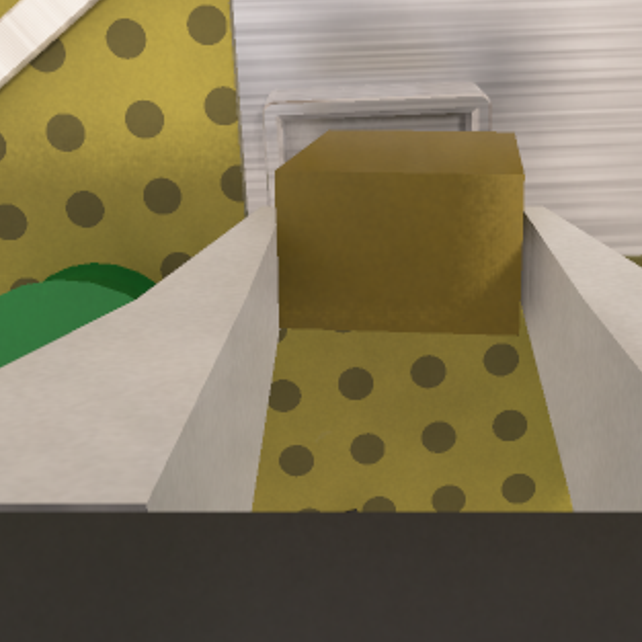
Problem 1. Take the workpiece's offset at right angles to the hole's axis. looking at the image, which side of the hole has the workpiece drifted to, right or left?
right
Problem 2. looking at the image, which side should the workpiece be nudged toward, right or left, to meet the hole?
left
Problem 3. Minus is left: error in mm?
5.4 mm
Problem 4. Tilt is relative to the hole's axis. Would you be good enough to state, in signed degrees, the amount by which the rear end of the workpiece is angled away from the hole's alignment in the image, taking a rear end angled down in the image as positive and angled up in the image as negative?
-4.1°
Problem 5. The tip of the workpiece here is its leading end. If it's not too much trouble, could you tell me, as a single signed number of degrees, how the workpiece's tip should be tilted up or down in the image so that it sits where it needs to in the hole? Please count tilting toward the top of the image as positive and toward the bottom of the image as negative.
+4.1°
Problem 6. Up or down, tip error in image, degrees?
Down 4.1°
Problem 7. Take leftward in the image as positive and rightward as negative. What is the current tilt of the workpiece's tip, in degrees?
-8.2°
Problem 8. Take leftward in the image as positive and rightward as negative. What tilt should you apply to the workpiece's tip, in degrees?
8.2°
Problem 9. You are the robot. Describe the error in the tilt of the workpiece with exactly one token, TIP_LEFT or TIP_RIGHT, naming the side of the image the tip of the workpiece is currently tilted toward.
TIP_RIGHT
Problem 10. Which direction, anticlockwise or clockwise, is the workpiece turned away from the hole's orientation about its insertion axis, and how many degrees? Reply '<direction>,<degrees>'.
clockwise,1.9
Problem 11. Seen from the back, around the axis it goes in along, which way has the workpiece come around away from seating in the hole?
Clockwise
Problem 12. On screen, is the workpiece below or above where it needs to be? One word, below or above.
above
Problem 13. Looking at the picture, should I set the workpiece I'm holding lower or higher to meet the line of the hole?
lower
